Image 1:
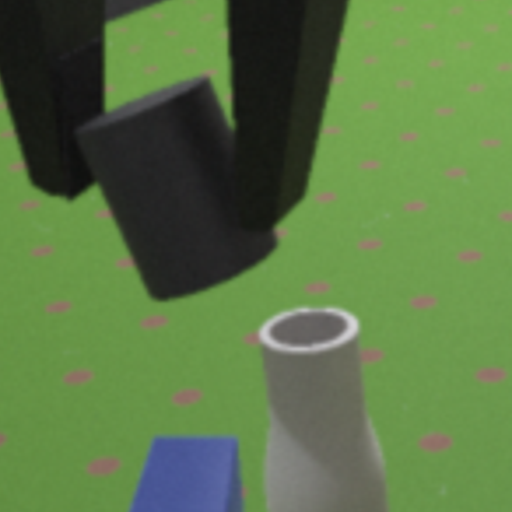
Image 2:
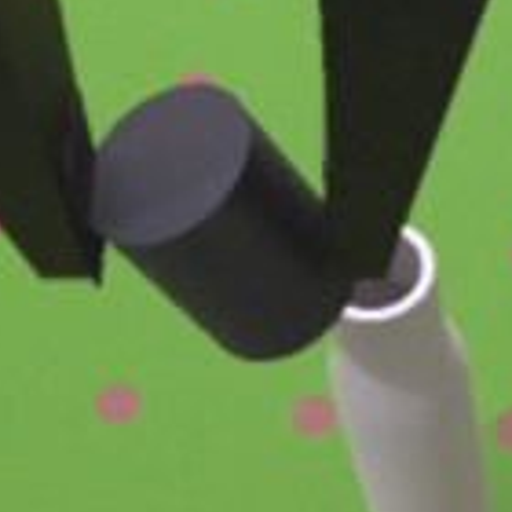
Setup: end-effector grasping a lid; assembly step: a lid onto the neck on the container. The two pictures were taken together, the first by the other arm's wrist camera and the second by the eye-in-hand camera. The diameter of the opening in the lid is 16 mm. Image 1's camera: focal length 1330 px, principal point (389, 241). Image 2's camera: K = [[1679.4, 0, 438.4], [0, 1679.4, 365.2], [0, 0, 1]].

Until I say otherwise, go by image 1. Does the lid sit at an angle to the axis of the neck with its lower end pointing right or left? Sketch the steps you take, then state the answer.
Lower end at (215, 269)
20 mm back along its center line: (158, 142)
If it were straight, that would be at (197, 137)
The difference has a component of 39.6 px left
At about 7.24 px/mm, that's 39.6 / 7.24 = 5.5 mm
Its tail end leans asin(5.5 / 20) = 16° that way, so its lower end points right
Answer: right
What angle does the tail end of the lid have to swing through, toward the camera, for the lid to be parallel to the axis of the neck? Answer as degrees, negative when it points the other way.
+9
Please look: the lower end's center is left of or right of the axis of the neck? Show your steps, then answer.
Lower end at (215, 269), neck at (308, 328)
Gap along the axis ≈ 14.1 mm
Pushed straight on, it lands at (226, 356)
Its miss has a component of 84.6 px left
Scale that way ≈ 6.67 px/mm
Offset = 84.6 / 6.67 = 12.7 mm
Answer: left
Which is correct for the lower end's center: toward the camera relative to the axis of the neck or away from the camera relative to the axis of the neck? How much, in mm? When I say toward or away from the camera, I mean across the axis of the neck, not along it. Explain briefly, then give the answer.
Image 1: lower end at (215, 269), neck at (308, 328)
Image 2: lower end at (283, 286), neck at (374, 269)
Let g be the gap along the axis, d the offset away from image 1's camera, and s the offset to the right in image 1
s ≈ -12.7 mm
In image 1 it looks 10.0 mm out along the axis: 0.9 g + 0.43 d + 0.01 s = 10.0
In image 2 it looks 0.5 mm out along the axis: 0.56 g + 0.8 d + 0.21 s = 0.5
Solving: g = 14.1 mm, d = -5.9 mm
Answer: toward, 5.9 mm
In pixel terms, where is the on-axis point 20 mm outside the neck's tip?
(295, 206)
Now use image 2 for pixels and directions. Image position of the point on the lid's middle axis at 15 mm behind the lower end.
(217, 218)
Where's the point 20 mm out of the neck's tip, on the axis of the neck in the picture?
(351, 175)
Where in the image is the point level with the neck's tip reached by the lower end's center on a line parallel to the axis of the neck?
(303, 347)
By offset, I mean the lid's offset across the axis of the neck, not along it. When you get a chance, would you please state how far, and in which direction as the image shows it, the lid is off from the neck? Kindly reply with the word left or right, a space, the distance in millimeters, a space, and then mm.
left 11.2 mm
